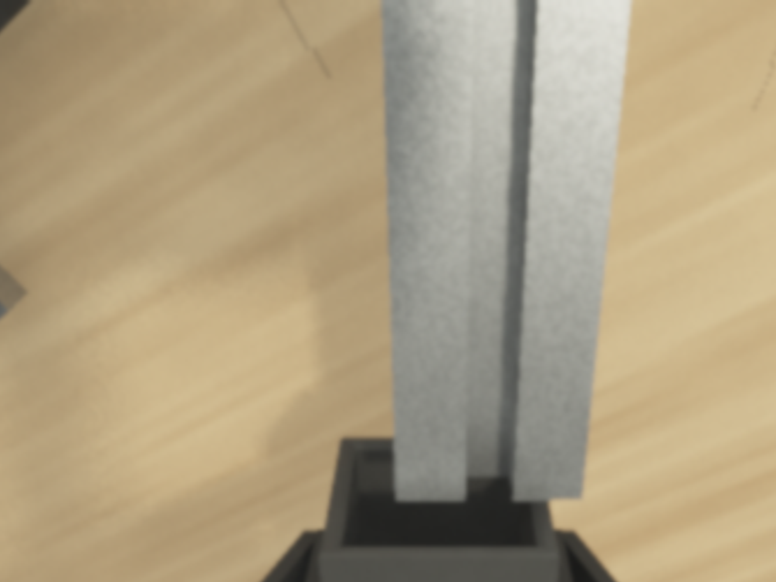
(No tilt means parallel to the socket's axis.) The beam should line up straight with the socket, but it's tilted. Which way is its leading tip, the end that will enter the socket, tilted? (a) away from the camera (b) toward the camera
b
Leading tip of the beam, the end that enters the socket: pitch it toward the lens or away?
Away
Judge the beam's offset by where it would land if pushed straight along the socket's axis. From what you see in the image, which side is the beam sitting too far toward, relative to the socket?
The right
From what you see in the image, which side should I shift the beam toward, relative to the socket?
The left
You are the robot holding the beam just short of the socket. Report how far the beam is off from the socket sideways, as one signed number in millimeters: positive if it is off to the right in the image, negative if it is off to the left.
+5.1 mm
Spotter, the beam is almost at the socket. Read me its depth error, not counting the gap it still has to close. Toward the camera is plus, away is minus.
-3.8 mm
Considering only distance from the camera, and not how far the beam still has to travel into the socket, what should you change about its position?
Move it closer to the camera
